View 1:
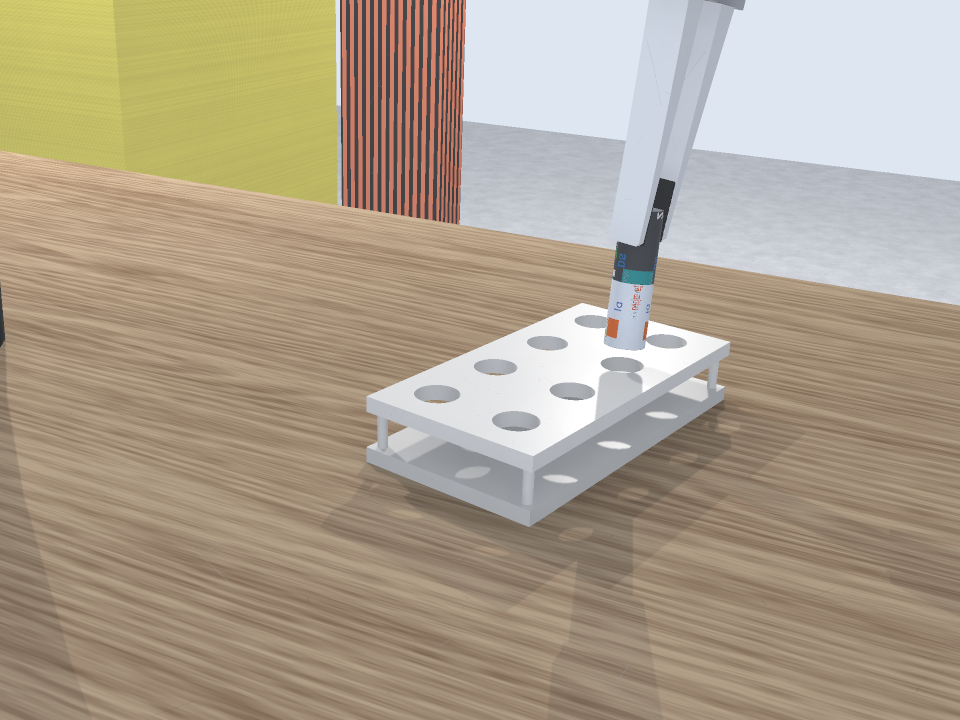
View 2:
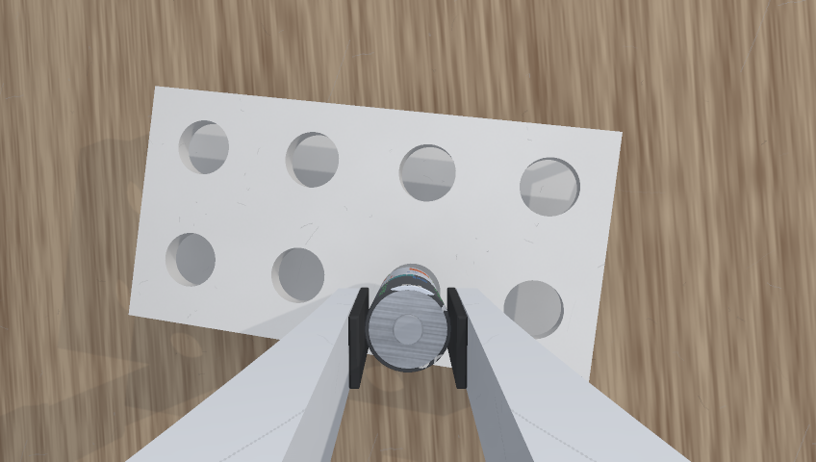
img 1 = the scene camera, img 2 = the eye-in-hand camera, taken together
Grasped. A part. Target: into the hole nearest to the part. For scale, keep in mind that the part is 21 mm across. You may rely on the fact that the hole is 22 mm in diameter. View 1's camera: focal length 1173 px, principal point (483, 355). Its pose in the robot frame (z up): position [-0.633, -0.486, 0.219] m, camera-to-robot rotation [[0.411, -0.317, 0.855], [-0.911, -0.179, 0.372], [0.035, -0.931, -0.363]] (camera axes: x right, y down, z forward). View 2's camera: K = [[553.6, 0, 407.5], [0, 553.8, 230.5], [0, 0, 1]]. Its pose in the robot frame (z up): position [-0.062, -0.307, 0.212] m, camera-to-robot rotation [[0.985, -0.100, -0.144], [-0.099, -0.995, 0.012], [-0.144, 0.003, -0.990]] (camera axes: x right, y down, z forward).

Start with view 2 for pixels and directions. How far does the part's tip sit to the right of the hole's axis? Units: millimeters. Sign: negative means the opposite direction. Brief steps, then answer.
Tip at (408, 295), hole at (411, 292)
Gap along the axis ≈ 10.6 mm
Pushed straight in, it lands at (411, 292)
Its miss has a component of 0.0 px left
Scale that way ≈ 2.57 px/mm
Offset = 0.0 / 2.57 = 0.0 mm
So: 0.0

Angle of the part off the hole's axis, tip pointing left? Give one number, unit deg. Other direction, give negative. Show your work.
Tip at (408, 295)
50 mm back along its center line: (408, 316)
If it were straight, that would be at (381, 317)
The difference has a component of 25.7 px right
At about 3.56 px/mm, that's 25.7 / 3.56 = 7.2 mm
Its back end leans asin(7.2 / 50) = 8° that way, so its tip points left
So: 8

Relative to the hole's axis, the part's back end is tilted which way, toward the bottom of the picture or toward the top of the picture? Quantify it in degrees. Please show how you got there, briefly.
Tip at (408, 295)
50 mm back along its center line: (408, 316)
If it were straight, that would be at (381, 317)
The difference has a component of 0.8 px toward the top of the picture
At about 3.61 px/mm, that's 0.8 / 3.61 = 0.2 mm
Its back end leans asin(0.2 / 50) = 0° that way
So: 0°
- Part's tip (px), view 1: (624, 345)
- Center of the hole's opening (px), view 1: (622, 364)
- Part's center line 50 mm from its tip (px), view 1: (637, 248)
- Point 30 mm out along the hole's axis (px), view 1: (626, 309)
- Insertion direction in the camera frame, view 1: [-0.04, 0.93, 0.36]
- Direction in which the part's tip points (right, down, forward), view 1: [-0.10, 0.97, 0.24]
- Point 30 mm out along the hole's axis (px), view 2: (399, 302)
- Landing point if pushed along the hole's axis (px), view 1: (622, 364)

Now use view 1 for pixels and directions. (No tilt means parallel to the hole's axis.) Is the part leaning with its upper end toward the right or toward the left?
Its upper end is leaning toward the right.

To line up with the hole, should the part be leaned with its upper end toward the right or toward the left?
Its upper end should be leaned toward the left.
